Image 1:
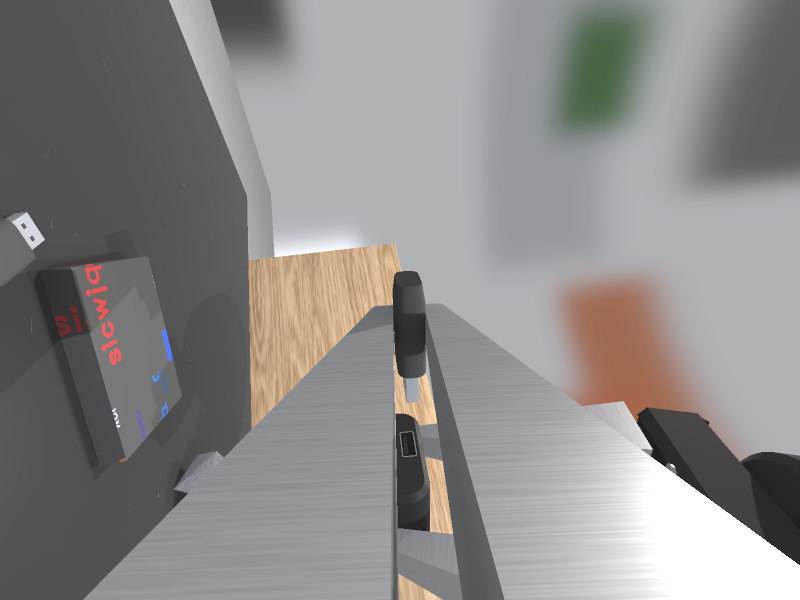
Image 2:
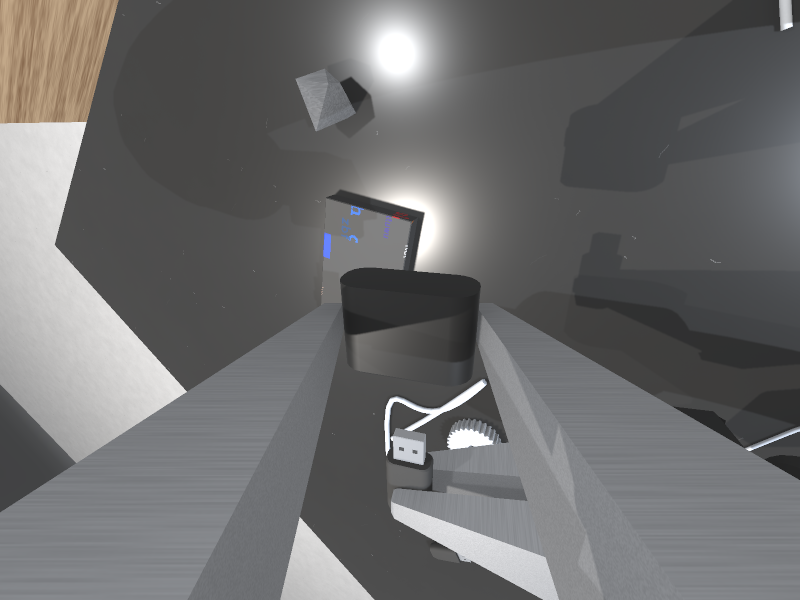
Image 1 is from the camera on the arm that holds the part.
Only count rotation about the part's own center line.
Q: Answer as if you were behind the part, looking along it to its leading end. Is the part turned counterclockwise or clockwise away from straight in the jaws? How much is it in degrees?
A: Counterclockwise, 4°
